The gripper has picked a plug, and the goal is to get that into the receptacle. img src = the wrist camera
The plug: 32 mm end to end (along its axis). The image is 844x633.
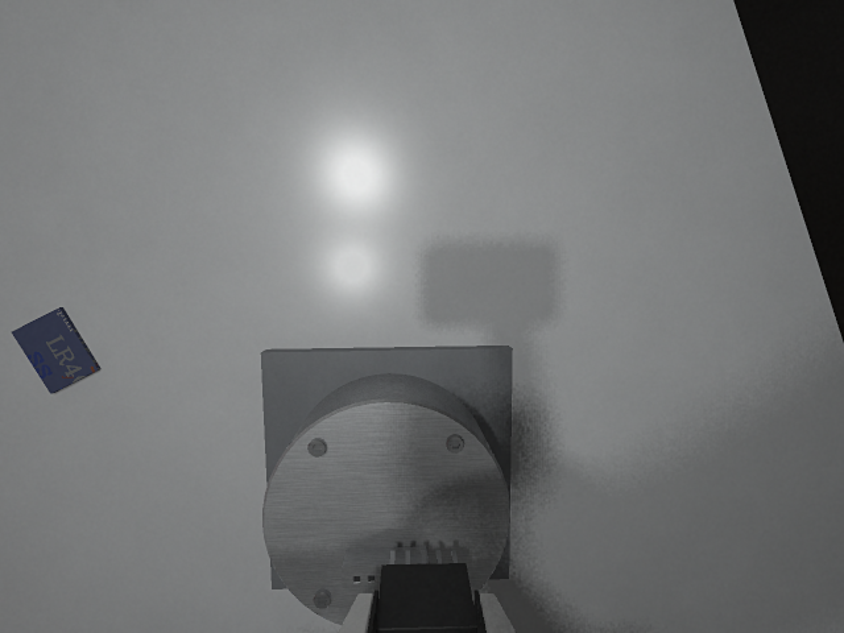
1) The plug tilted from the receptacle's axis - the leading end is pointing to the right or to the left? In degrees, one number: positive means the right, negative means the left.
1
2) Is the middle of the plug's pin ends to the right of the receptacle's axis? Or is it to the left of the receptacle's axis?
Right
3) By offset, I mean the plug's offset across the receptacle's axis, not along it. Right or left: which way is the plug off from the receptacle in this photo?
It's off to the right.
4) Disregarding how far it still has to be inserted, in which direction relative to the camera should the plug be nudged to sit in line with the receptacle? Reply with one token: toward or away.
away
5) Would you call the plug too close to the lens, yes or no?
Yes
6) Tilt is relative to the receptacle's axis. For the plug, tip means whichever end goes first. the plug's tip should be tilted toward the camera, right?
no
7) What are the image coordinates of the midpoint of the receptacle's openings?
(385, 578)
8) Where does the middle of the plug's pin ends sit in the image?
(423, 552)
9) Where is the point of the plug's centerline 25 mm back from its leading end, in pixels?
(426, 615)
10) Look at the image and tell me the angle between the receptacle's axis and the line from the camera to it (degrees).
38°
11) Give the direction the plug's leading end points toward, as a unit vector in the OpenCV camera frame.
[-0.03, -0.15, 0.99]
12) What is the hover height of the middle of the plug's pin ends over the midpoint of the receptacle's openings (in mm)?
6.6 mm
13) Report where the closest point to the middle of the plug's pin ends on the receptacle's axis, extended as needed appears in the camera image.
(385, 592)
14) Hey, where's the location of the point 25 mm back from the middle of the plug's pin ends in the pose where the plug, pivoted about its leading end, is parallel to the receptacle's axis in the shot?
(428, 612)
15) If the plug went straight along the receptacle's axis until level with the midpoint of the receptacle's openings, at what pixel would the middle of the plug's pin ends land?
(422, 539)
